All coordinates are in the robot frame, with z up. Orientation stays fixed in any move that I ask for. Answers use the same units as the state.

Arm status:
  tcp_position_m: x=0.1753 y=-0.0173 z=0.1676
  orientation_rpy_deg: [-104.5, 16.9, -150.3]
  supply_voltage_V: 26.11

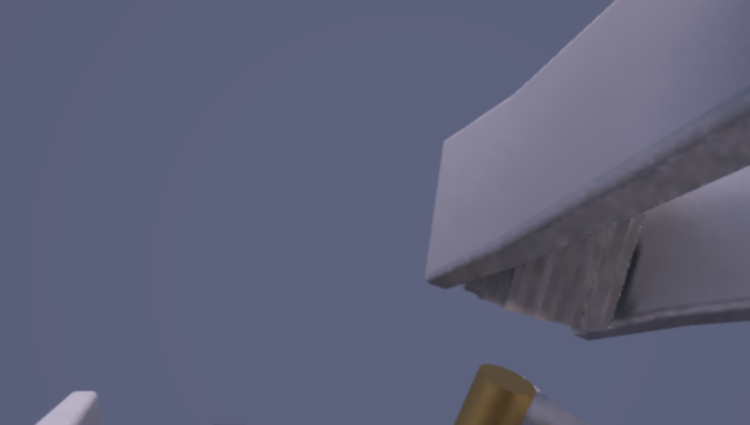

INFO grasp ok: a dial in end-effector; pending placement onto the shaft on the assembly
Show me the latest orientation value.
[-104.5, 16.9, -150.3]
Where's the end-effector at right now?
x=0.1753 y=-0.0173 z=0.1676
